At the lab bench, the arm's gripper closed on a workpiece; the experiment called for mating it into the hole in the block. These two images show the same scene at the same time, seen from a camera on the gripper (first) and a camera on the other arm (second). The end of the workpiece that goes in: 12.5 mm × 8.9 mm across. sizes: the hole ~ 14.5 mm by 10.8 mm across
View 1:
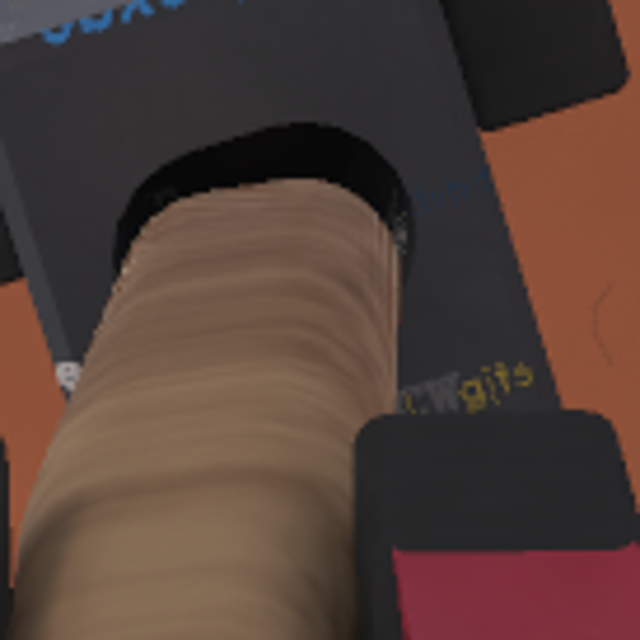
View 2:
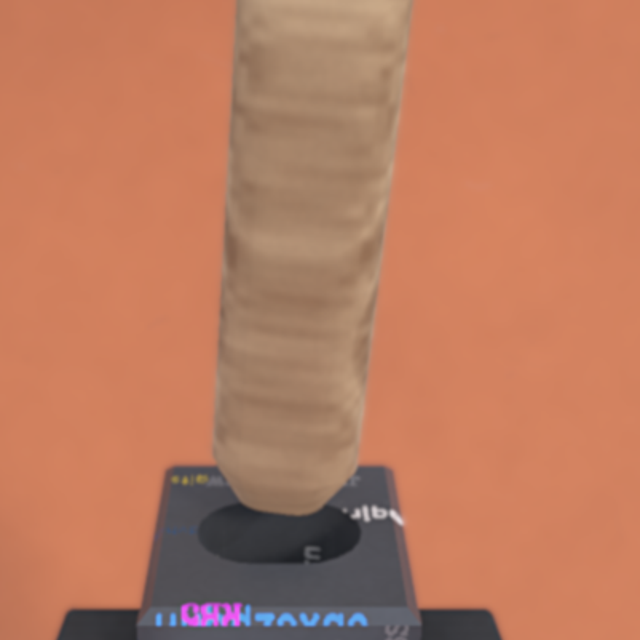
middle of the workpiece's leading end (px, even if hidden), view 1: (264,264)
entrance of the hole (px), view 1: (264,248)
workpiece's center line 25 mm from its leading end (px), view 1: (236,396)
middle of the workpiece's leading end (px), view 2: (280,496)
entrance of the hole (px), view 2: (279,531)
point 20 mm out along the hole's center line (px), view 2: (279,316)
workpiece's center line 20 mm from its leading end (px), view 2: (299,279)
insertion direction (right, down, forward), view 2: [0.00, 0.89, 0.46]
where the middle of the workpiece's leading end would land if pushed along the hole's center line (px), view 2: (280,531)
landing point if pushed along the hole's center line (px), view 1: (262,249)
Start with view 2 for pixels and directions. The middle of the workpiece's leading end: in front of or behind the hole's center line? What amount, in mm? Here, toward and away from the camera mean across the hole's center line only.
0.0 mm
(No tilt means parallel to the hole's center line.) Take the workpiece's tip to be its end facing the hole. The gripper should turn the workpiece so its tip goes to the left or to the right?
So the tip goes to the right.
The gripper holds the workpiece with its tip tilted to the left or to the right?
The tip is tilted to the left.
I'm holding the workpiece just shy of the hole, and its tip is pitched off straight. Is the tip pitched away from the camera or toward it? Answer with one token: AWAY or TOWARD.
AWAY
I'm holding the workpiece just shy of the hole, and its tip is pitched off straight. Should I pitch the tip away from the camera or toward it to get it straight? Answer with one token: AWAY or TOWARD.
TOWARD
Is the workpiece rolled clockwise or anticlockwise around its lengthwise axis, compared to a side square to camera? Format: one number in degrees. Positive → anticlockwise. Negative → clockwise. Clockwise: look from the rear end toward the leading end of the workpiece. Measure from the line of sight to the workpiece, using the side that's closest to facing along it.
-5
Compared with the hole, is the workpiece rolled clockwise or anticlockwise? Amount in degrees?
8° clockwise
